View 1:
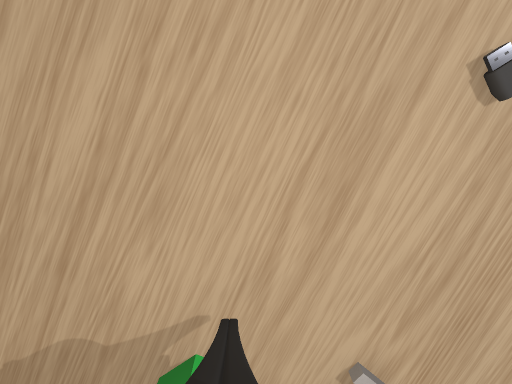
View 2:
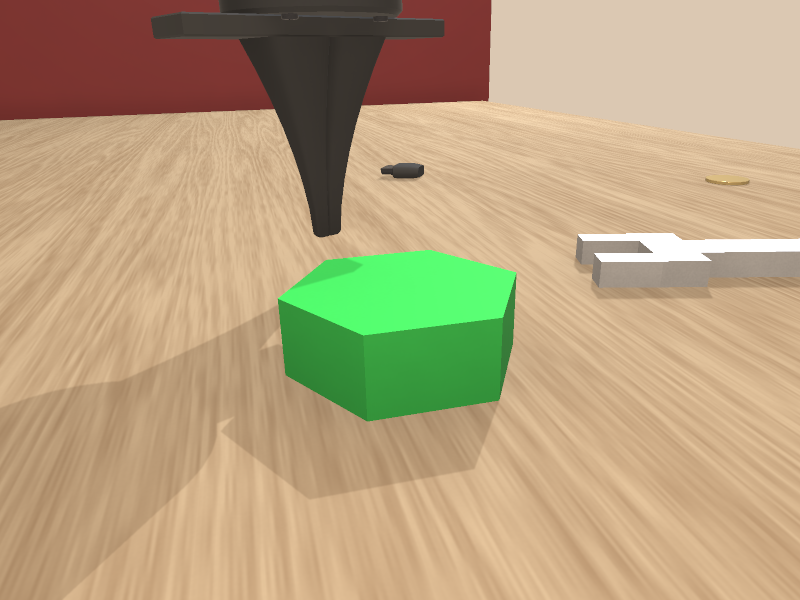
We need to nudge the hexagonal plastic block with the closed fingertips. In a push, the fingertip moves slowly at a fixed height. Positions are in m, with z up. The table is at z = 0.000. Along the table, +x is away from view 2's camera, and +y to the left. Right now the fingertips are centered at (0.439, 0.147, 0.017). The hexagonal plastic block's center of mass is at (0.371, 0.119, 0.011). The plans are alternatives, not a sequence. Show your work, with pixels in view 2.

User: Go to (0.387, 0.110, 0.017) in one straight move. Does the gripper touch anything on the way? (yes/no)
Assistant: Path of the gripper's tip: (327, 234) to (435, 279)
Height above the table: 0.017 m to 0.017 m
After 0.044 m, a finger hits the hexagonal plastic block at (389, 254).
Answer: yes

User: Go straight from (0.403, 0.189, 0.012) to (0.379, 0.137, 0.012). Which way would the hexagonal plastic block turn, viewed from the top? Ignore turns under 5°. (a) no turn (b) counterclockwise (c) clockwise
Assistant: Center of mass: (403, 322)
Path: (185, 283) to (341, 310)
Looking along the push, its line passes 0.001 m right of the center of mass.
That leaves almost no lever to turn it.
Answer: a
